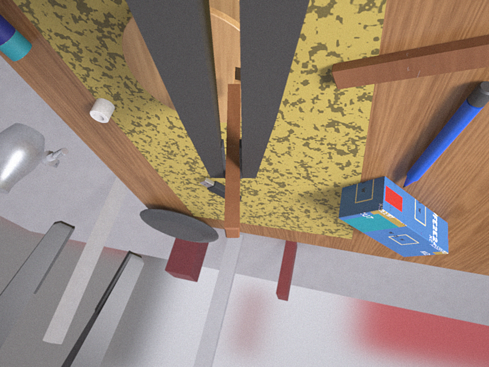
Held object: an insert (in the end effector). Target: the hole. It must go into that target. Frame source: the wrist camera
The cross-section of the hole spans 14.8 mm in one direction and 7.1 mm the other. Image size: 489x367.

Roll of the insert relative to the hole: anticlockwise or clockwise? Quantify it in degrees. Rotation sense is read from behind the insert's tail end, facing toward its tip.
2° anticlockwise

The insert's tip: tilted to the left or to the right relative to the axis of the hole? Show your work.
Tip at (234, 91)
50 mm back along its center line: (233, 169)
If it were straight, that would be at (210, 165)
The difference has a component of 22.7 px to the right
At about 1.96 px/mm, that's 22.7 / 1.96 = 11.6 mm
Its tail end leans asin(11.6 / 50) = 13° that way, so its tip points to the left
Answer: Left
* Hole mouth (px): (239, 76)
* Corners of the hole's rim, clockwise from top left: (233, 66), (245, 68), (244, 86), (233, 84)
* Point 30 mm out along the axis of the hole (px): (226, 117)
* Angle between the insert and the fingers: 90°
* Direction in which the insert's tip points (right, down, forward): [0.00, -0.91, 0.42]
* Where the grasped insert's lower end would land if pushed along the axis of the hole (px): (239, 76)
